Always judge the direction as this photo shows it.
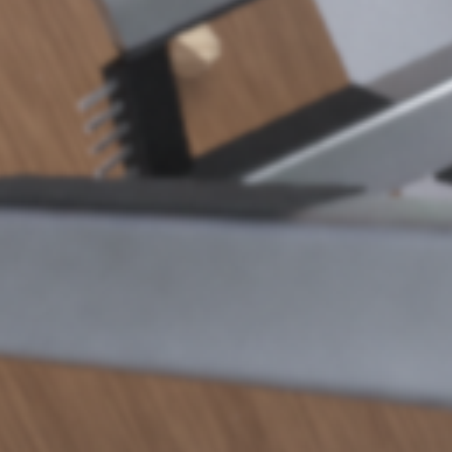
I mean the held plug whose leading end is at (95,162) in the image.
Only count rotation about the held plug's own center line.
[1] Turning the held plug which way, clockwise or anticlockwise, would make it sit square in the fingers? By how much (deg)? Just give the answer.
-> anticlockwise, 14 degrees
